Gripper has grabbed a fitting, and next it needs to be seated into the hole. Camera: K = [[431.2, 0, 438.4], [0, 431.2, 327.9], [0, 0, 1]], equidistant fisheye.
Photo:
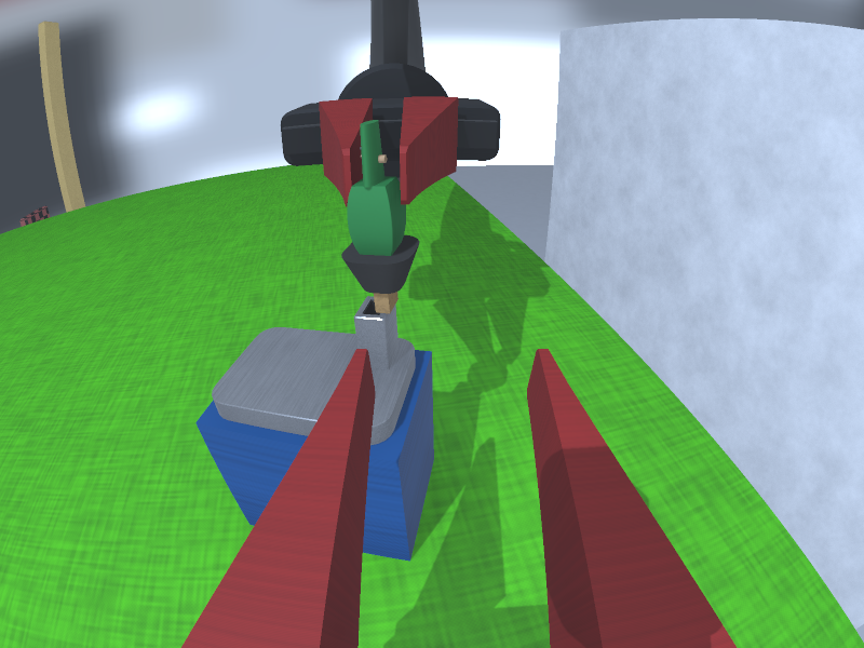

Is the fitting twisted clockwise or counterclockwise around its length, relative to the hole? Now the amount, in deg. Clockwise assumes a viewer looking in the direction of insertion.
3 degrees clockwise
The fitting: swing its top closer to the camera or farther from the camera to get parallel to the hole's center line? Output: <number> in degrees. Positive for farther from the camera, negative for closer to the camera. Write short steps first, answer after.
Leading end at x=387, y=306
50 mm back along its center line: x=371, y=148
If it were straight, that would be at x=377, y=146
The difference has a component of 0.8 px closer to the camera
At about 0.5 px/mm, that's 0.8 / 0.5 = 1.6 mm
Its top leans asin(1.6 / 50) = 2° that way, so its leading end points farther from the camera
Answer: 2
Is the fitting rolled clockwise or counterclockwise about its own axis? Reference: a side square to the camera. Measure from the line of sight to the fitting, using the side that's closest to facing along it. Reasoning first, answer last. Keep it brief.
Across its leading end, its midline runs from x=380, y=305 to x=394, y=306
Square to the camera, that would run from x=380, y=307 to x=394, y=305
So it's rolled about 22° clockwise
Answer: clockwise
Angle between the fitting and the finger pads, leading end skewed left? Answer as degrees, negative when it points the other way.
-3
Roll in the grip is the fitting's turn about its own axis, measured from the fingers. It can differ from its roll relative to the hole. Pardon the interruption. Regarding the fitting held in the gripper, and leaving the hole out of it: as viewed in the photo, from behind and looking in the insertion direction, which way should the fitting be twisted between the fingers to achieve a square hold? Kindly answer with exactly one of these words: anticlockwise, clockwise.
anticlockwise
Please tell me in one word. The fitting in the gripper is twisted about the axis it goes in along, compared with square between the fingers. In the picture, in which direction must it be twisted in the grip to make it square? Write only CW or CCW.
CCW
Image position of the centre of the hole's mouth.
x=375, y=306
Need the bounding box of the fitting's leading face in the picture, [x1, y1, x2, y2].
[376, 299, 397, 313]
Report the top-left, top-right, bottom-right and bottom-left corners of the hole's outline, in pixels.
x=371, y=299, x=386, y=300, x=378, y=314, x=363, y=313
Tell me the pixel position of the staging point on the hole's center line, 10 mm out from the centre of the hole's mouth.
x=372, y=278
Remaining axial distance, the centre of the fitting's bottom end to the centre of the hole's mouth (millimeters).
0.4 mm
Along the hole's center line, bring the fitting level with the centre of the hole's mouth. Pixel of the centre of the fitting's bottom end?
x=387, y=307
